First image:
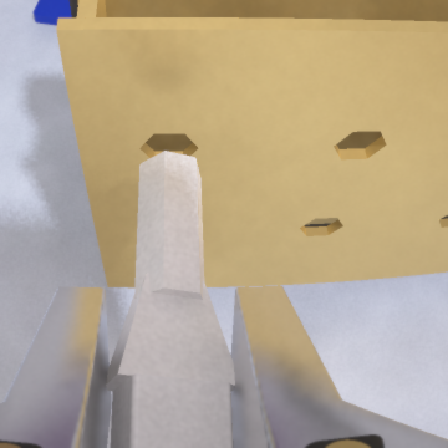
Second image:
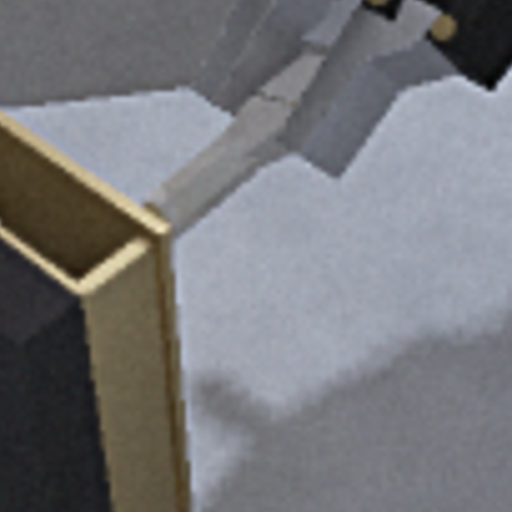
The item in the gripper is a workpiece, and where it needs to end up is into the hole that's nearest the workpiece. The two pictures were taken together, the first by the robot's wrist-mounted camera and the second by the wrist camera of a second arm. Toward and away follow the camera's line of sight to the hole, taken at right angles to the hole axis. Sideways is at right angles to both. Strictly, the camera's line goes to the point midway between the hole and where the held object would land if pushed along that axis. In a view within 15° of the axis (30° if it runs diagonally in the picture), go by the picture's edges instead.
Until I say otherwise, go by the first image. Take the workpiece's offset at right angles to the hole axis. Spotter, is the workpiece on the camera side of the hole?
Yes
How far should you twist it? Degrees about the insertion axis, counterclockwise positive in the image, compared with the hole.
+19
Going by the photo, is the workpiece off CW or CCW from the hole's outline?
It's off 19° CW.
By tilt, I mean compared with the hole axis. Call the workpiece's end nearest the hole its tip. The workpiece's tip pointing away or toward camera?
away
